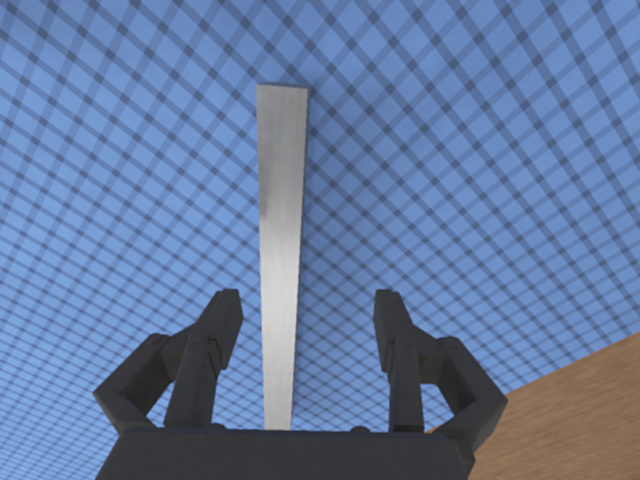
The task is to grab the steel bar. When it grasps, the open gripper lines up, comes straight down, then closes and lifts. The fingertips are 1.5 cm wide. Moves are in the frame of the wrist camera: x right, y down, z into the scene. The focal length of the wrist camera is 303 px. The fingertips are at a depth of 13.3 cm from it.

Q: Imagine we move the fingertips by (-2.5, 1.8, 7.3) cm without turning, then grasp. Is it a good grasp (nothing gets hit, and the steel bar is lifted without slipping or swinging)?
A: Yes

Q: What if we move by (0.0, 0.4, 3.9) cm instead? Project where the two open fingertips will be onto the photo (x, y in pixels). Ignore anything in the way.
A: (259, 297) and (361, 298)

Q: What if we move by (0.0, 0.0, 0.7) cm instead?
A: (245, 300) and (371, 301)
